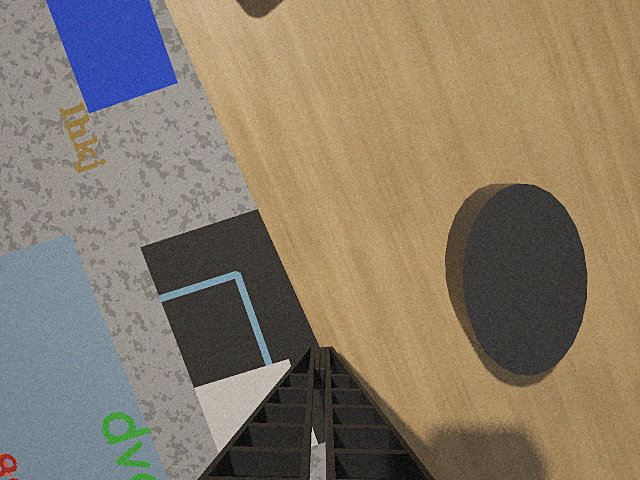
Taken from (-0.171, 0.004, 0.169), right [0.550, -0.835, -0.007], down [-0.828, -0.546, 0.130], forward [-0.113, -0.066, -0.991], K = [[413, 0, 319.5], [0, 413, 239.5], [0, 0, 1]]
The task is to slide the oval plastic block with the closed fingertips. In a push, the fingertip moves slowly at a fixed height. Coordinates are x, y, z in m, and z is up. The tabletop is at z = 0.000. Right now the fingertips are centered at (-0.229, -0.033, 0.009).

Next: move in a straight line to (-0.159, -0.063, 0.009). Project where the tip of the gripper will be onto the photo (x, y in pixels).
(481, 253)

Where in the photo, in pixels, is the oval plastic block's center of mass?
(511, 275)

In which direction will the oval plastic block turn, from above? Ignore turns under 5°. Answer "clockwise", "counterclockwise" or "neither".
clockwise
